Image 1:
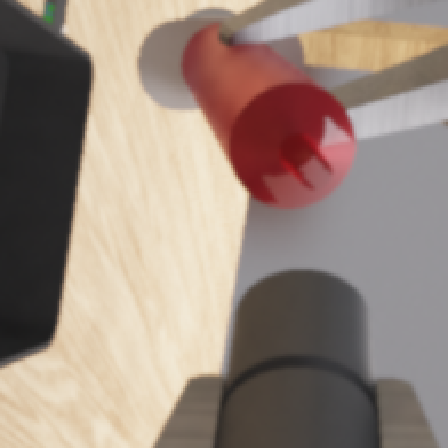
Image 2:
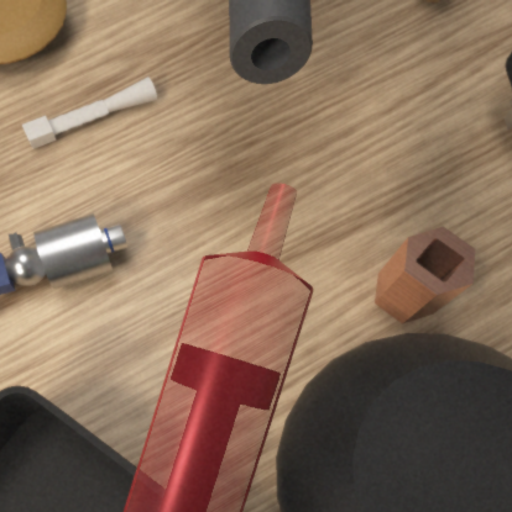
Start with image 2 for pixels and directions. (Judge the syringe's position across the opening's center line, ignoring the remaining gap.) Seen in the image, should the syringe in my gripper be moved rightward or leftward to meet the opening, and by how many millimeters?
Leftward, 1 mm
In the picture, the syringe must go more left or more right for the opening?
More left
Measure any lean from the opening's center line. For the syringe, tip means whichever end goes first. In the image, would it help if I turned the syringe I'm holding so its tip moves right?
No
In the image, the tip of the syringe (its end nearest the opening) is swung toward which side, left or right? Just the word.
right
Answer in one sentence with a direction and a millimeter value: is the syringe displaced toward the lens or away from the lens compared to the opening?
It is displaced 1 mm toward the lens.
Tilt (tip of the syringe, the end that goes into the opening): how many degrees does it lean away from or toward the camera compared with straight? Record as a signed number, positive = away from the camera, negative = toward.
-10°
